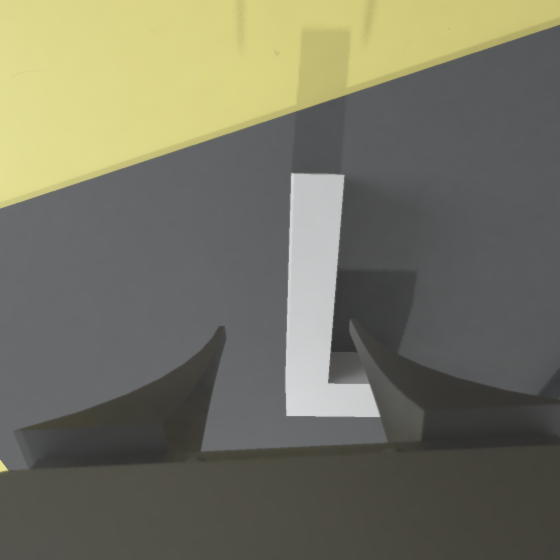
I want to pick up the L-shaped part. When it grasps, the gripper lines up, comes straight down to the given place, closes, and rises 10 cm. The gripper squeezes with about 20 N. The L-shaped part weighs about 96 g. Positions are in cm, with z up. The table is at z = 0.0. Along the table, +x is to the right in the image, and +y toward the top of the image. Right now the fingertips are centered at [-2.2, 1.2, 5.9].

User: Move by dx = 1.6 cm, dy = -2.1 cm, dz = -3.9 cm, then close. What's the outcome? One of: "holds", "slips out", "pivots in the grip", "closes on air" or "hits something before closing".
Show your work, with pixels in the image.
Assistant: Open fingertips: [269, 332] and [361, 327]
Their height above the table: 2.0 cm
Way in: clear.
The fingers overlap it by 1.1 cm from their tips.
Width at the pads: 2.0 cm
Once gripped, the pads press on it head-on.
Weight: about 96 g
Center of mass: [323, 322], 0.9 cm horizontally from the middle of where it's gripped
The pads can hold that.
Answer: holds
